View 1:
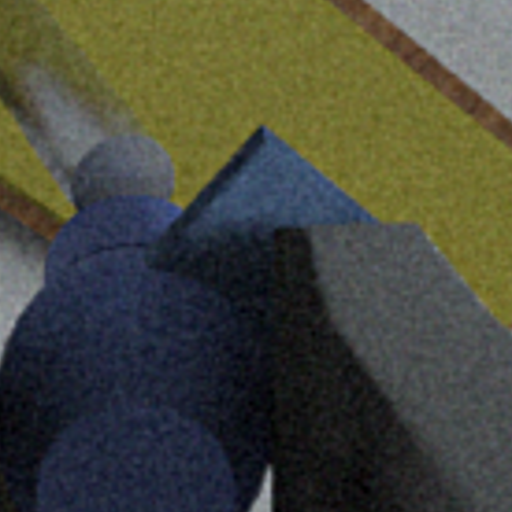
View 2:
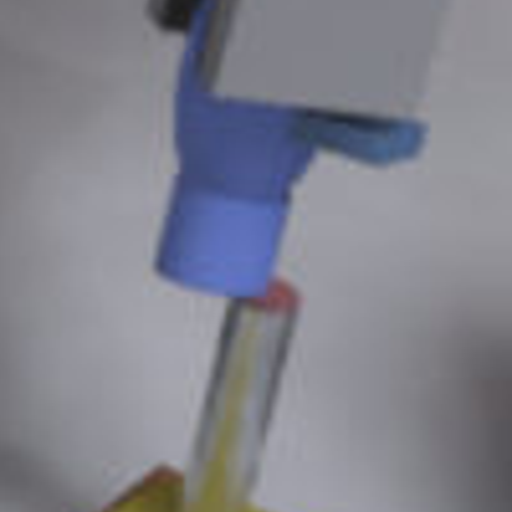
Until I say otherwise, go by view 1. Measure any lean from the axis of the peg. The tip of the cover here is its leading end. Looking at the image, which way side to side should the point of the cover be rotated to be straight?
Left
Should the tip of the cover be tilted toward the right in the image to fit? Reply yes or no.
no
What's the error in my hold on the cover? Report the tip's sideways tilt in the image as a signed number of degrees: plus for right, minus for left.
16°
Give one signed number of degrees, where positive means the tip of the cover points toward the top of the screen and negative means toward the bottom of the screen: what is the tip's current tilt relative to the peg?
-5
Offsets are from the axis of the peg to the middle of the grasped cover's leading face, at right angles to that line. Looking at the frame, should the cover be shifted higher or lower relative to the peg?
Higher
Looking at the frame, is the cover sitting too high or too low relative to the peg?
Too low
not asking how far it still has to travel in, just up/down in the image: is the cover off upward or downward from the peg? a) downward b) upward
a
